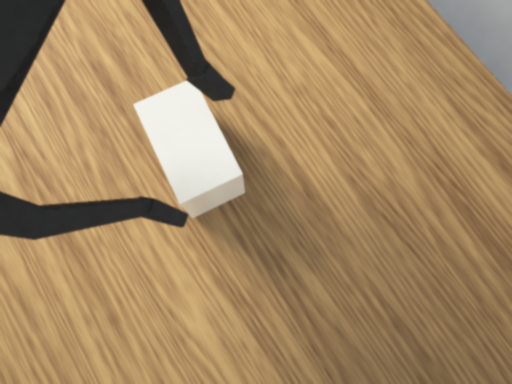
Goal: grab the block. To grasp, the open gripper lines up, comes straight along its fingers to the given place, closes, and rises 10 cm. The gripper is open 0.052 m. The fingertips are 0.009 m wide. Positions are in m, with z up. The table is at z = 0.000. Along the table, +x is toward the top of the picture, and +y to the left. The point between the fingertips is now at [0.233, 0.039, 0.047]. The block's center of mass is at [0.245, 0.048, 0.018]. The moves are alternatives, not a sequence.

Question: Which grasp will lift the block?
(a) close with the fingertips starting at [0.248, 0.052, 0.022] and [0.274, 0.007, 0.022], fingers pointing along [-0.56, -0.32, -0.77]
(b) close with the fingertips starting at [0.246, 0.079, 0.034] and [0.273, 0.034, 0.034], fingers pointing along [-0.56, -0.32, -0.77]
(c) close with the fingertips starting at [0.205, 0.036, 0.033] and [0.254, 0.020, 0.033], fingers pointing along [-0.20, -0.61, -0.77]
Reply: (b)
